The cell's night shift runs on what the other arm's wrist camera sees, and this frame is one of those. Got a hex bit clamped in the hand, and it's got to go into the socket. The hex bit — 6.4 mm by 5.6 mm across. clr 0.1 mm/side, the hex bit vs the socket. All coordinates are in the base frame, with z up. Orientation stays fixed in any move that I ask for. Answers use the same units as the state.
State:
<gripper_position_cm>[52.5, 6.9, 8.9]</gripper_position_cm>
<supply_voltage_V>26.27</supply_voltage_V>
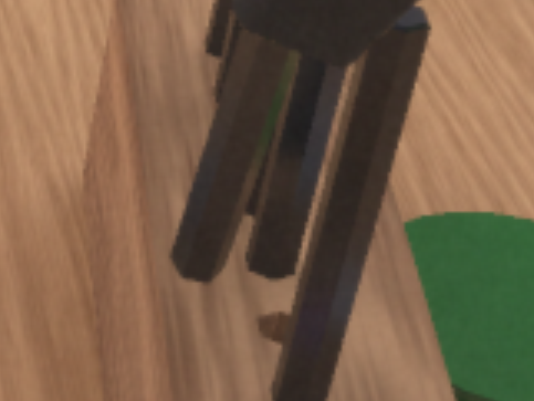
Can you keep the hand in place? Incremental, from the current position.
[0.0, 0.0, 0.0]
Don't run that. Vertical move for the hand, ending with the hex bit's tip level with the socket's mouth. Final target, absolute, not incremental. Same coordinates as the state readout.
[52.5, 6.9, 8.0]
